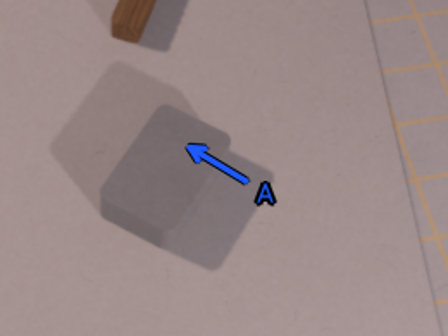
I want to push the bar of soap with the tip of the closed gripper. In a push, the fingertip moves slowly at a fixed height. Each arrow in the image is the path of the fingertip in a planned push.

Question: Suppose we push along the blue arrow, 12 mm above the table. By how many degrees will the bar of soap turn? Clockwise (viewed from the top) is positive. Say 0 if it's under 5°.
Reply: -28
